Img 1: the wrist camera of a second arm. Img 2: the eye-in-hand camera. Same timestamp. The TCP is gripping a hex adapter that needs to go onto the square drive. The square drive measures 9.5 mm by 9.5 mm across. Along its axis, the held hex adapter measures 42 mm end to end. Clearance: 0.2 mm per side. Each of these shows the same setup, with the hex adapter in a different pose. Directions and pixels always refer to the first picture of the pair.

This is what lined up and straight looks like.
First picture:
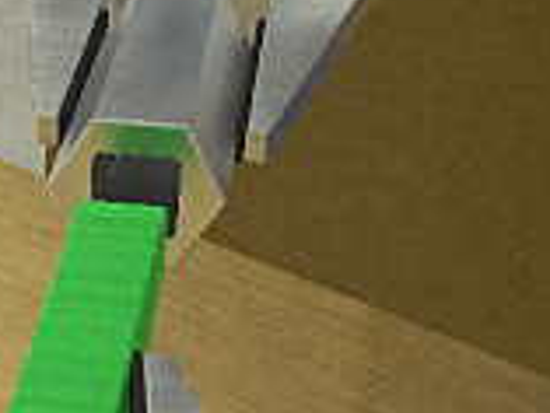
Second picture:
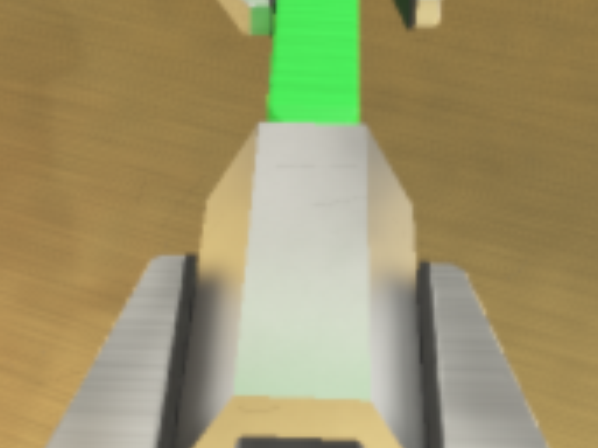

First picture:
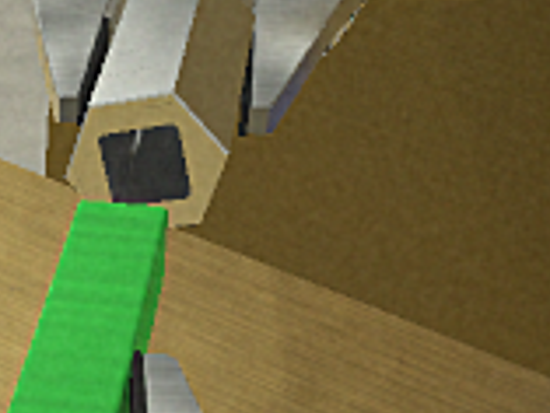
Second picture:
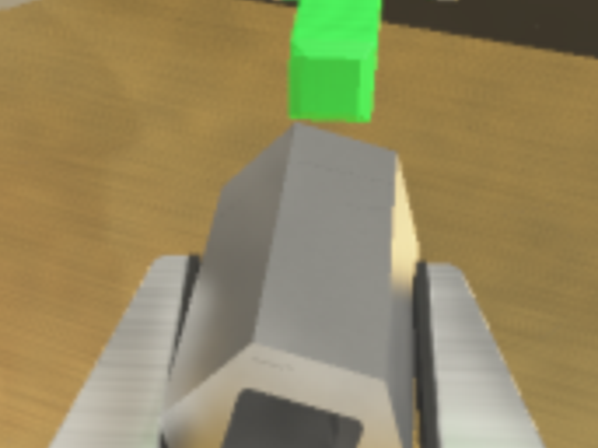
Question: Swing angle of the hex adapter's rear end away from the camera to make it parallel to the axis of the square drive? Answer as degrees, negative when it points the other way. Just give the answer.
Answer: +1
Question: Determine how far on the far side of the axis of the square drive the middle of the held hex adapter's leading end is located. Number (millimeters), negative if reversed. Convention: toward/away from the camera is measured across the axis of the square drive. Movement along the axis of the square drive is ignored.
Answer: +3.9
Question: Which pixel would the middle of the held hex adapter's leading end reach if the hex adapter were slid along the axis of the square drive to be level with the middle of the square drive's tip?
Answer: (116, 267)

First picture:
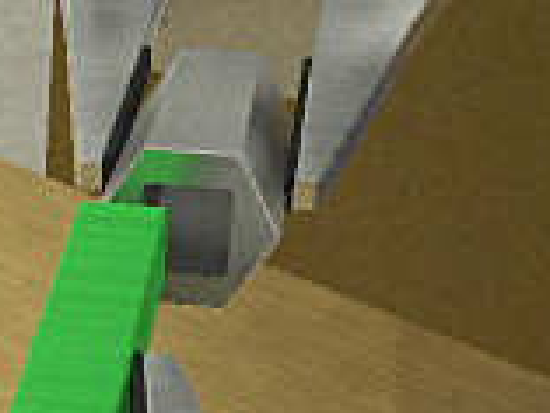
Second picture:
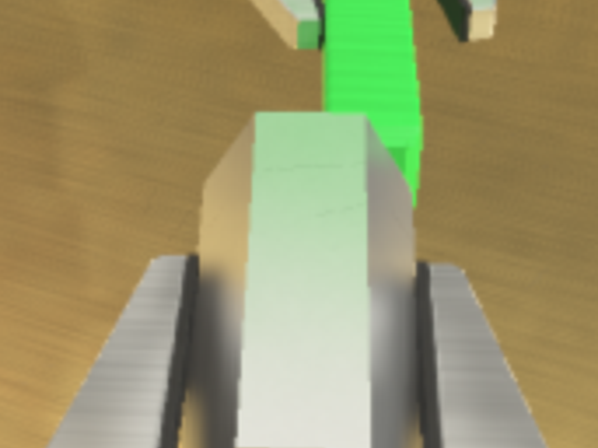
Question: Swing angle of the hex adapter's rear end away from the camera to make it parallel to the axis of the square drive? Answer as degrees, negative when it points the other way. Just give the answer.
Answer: -8
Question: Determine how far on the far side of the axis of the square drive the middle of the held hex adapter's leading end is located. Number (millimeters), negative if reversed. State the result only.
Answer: -1.2
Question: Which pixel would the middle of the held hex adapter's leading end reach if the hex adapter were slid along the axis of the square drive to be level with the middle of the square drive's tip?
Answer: (182, 241)

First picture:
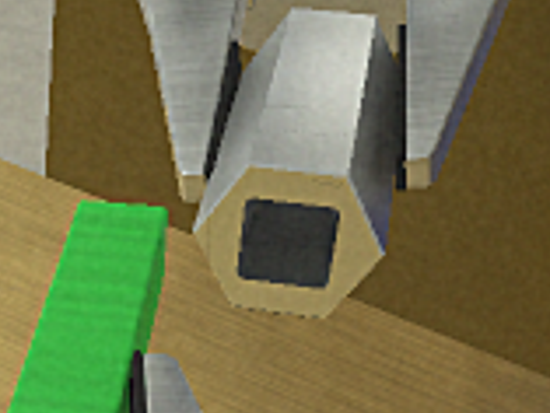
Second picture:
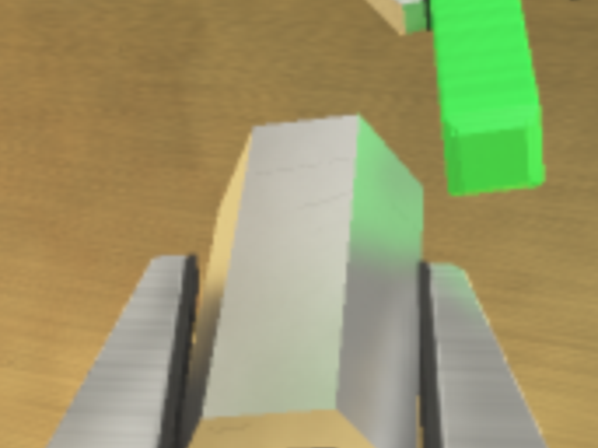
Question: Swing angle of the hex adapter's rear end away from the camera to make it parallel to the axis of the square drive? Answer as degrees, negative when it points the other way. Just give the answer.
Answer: +1
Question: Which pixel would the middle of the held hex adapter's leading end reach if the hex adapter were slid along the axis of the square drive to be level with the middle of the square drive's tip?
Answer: (285, 254)
